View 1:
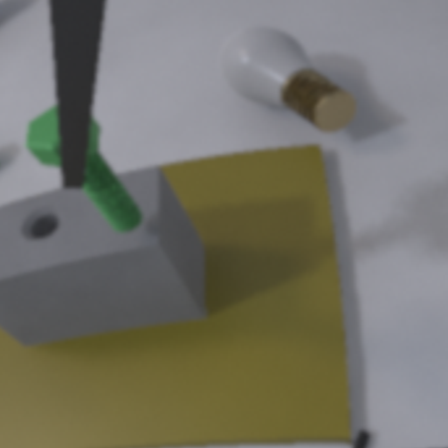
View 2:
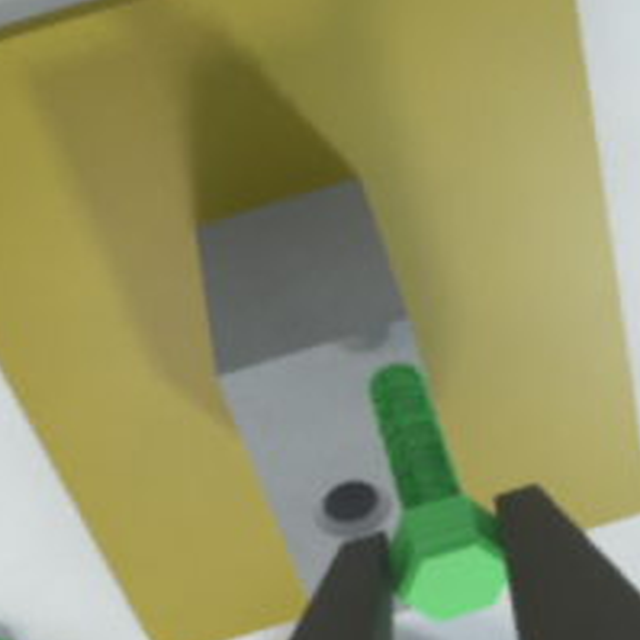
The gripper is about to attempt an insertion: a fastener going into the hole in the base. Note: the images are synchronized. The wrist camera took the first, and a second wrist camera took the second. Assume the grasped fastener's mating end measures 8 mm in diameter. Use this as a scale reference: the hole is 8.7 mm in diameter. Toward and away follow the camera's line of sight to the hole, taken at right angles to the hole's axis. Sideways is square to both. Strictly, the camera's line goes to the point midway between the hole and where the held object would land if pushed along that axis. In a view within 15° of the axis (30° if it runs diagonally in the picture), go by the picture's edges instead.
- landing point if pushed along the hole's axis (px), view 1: [137, 234]
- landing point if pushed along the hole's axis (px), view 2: [387, 356]
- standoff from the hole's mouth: 6 mm
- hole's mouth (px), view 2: [352, 509]
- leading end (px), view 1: [127, 220]
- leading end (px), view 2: [395, 384]
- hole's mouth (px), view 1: [41, 222]
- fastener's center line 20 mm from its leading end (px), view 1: [90, 170]
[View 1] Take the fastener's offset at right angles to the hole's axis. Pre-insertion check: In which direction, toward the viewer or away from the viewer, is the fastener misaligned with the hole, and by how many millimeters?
Toward the viewer, 24 mm
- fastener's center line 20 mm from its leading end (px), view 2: [427, 485]
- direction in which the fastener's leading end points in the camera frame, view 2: [-0.19, -0.59, 0.79]
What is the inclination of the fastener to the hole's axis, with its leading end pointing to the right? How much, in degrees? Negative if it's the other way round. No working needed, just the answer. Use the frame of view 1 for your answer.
0
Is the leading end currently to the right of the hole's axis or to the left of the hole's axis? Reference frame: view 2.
right
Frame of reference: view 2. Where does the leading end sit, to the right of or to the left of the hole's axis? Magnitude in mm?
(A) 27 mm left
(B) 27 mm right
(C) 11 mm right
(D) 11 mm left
C
